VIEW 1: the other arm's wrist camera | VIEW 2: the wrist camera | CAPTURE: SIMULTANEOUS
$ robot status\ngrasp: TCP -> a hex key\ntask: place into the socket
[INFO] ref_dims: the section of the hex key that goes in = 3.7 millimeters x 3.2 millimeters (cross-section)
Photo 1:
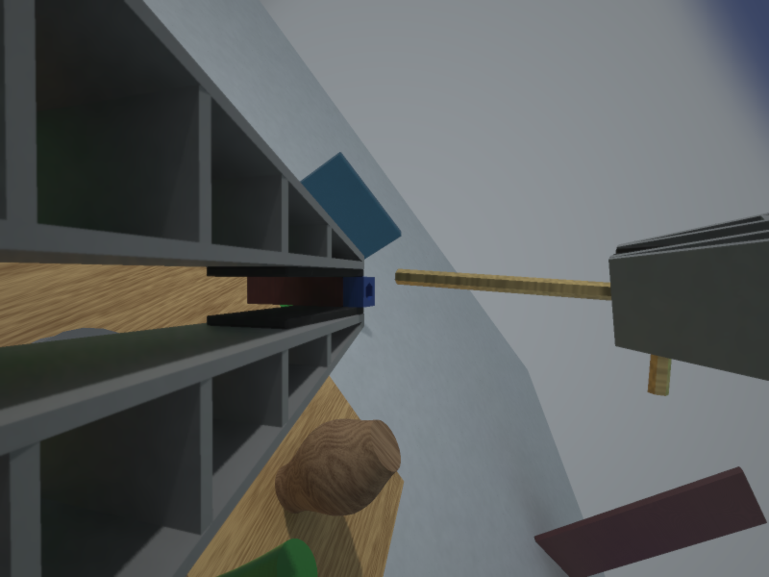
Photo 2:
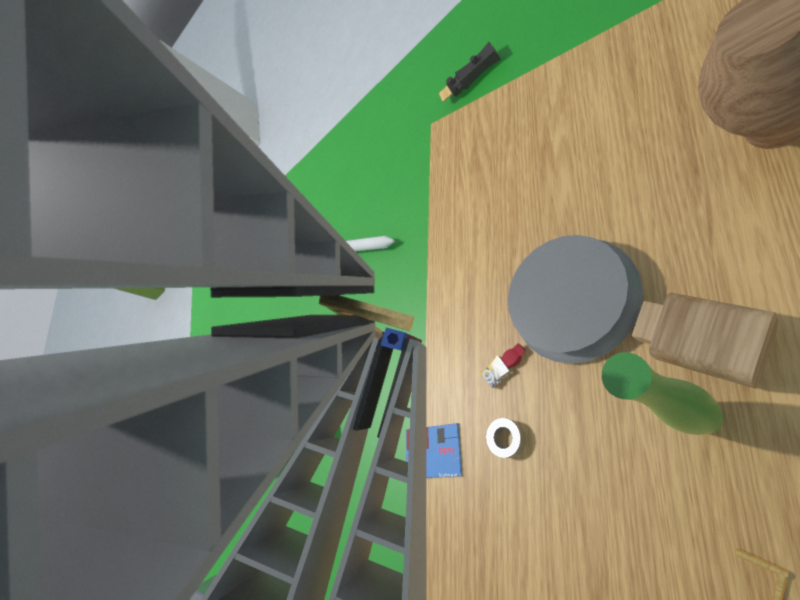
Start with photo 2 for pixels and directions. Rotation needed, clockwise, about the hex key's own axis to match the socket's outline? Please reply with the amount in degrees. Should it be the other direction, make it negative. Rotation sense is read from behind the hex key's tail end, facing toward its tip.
-1

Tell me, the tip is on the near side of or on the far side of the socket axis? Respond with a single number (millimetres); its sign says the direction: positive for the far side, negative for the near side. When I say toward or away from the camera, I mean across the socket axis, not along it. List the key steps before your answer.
Photo 2: tip at (377, 334), socket at (392, 338)
Photo 1: tip at (396, 276), socket at (369, 291)
Let g be the gap along the axis, d the offset away from photo 2's camera, and s the offset downward in photo 2
s ≈ 0.2 mm
In photo 2 it looks 5.4 mm out along the axis: 0.26 g + 0.97 d = 5.4
In photo 1 it looks 6.4 mm out along the axis: 0.91 g + 0.01 d - 0.41 s = 6.4
Solving: g = 7.1 mm, d = 3.7 mm
Answer: 3.7

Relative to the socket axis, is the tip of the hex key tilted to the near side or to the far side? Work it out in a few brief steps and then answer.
Tip at (377, 334)
50 mm back along its center line: (337, 305)
If it were straight, that would be at (320, 314)
The difference has a component of 11.6 px to the near side
At about 3.87 px/mm, that's 11.6 / 3.87 = 3.0 mm
Its tail end leans asin(3.0 / 50) = 3° that way, so its tip points to the far side
Answer: far side
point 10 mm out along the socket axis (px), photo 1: (408, 292)
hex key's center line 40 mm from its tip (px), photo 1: (578, 289)
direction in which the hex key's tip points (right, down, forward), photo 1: [-0.95, -0.07, 0.31]
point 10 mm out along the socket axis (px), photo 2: (385, 336)
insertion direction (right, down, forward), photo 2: [0.22, 0.17, 0.96]
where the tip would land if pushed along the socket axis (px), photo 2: (383, 336)
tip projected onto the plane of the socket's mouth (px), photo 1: (369, 276)

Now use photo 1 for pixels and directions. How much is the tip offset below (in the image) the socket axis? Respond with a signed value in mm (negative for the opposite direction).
-3.7

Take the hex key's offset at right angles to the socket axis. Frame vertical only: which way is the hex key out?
Toward the top
